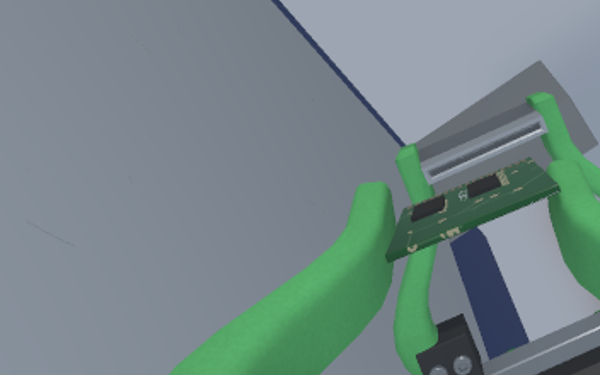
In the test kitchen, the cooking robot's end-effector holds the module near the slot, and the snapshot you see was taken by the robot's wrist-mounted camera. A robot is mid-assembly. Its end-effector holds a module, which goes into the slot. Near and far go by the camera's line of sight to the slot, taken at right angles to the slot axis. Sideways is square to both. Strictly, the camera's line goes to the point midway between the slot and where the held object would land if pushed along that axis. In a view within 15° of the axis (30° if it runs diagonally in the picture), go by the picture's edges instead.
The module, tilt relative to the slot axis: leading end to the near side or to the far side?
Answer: Far side
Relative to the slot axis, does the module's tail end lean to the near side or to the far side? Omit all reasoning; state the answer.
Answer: Near side
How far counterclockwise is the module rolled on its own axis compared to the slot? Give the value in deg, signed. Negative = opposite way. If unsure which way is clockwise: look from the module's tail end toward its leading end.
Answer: -1.5
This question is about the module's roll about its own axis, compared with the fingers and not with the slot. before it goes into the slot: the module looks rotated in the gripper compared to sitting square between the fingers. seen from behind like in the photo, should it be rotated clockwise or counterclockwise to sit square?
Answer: clockwise
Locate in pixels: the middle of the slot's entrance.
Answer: (485, 150)
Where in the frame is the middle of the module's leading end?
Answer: (467, 185)
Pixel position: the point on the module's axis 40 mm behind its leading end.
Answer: (472, 217)
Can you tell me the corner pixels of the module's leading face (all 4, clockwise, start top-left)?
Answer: (403, 208), (529, 156), (531, 162), (405, 214)
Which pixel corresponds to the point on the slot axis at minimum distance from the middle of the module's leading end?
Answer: (498, 172)
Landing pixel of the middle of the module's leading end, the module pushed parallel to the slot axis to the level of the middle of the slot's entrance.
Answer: (458, 161)
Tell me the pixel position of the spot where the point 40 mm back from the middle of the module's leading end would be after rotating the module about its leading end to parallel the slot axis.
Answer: (491, 245)
